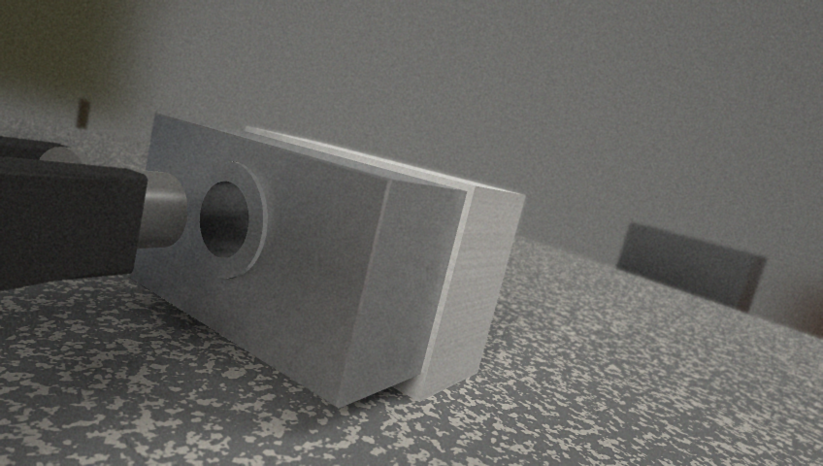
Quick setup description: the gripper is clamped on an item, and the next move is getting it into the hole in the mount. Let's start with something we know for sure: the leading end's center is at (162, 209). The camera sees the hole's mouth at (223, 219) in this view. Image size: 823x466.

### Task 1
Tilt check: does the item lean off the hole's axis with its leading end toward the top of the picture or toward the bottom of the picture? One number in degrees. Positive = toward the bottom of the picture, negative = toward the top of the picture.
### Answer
-1

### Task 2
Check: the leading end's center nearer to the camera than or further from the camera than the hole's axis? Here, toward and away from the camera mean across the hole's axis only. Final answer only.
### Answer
Further

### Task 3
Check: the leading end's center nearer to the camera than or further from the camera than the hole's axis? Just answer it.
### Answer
Further

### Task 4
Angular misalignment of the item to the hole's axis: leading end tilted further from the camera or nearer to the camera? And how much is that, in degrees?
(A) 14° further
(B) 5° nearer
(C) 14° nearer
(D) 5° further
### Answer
D
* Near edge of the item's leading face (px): (187, 210)
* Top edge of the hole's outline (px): (224, 181)
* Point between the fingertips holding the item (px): (93, 204)
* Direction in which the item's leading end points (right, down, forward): [0.47, -0.02, 0.88]
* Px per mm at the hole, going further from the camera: 2.7
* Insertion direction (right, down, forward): [0.55, 0.01, 0.84]
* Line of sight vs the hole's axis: 53°
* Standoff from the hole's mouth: 10.2 mm
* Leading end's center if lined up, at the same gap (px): (184, 218)
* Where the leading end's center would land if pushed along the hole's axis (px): (201, 211)
